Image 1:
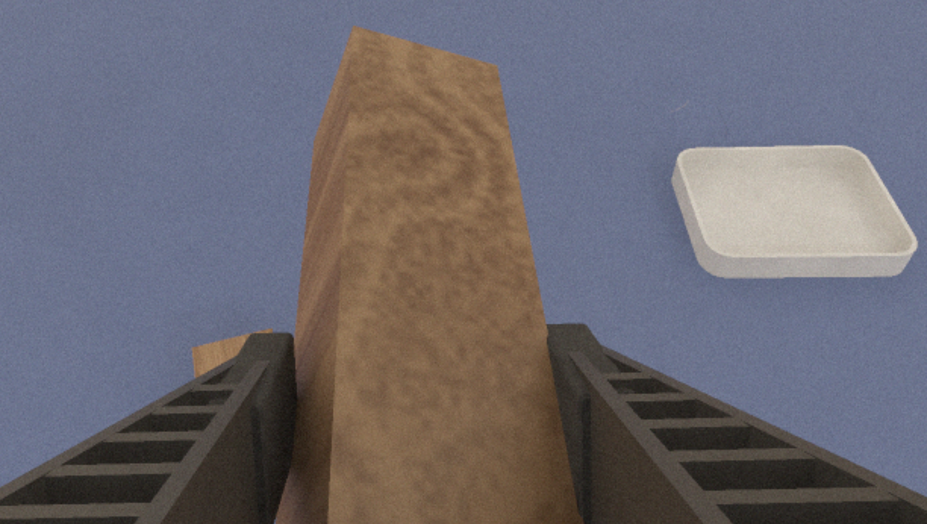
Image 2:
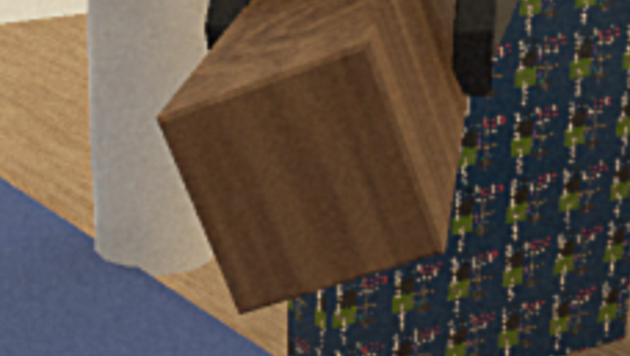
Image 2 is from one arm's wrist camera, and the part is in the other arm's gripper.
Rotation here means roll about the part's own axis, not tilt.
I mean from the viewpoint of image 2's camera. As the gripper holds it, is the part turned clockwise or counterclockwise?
Counterclockwise

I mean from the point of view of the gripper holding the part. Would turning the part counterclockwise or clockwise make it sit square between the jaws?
Counterclockwise

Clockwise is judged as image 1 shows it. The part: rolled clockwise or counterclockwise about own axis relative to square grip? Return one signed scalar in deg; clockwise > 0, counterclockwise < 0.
+21

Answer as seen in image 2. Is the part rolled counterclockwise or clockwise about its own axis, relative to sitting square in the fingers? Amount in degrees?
Counterclockwise, 21 degrees
